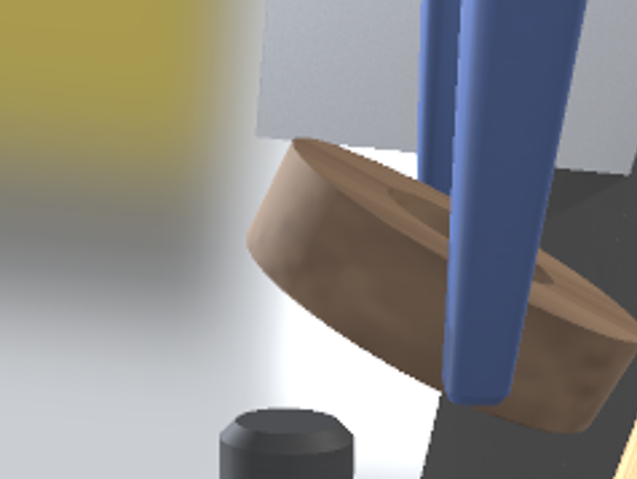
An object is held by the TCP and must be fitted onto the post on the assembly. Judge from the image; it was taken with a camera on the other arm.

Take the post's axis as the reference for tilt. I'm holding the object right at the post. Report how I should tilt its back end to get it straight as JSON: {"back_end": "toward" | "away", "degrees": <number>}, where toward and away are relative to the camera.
{"back_end": "away", "degrees": 5}
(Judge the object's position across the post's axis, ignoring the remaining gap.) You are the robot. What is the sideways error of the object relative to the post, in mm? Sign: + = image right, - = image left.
+12 mm
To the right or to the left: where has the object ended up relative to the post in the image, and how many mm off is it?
To the right, 12 mm
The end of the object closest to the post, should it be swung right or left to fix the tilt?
It should be swung right.
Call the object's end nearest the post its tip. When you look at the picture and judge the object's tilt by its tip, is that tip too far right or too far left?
The tip is too far left.
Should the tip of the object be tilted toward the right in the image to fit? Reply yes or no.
yes
